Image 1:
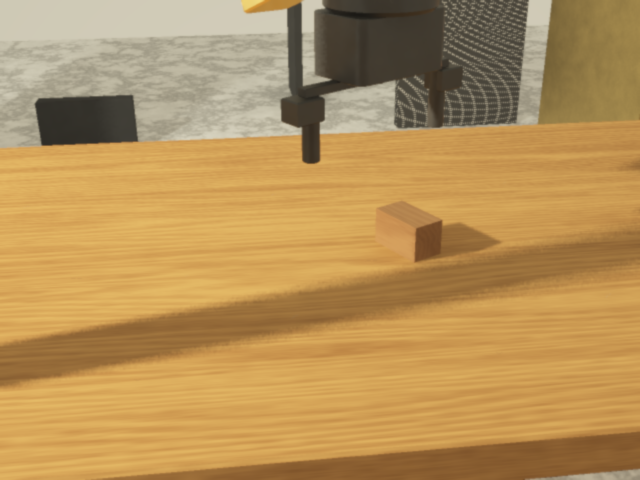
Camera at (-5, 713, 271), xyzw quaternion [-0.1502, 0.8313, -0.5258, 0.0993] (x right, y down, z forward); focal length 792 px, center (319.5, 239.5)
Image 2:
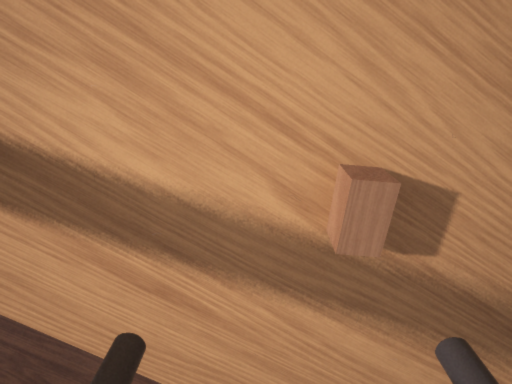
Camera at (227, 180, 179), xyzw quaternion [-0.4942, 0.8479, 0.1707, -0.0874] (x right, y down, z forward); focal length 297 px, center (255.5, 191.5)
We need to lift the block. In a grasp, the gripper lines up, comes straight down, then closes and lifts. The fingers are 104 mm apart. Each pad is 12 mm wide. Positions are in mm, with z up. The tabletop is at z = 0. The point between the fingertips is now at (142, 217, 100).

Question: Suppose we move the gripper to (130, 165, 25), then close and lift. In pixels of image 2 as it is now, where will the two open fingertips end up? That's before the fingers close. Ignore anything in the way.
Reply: (277, 215) and (459, 216)

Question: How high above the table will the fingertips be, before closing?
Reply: 25 mm

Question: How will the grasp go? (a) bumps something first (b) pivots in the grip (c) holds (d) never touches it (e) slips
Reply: c
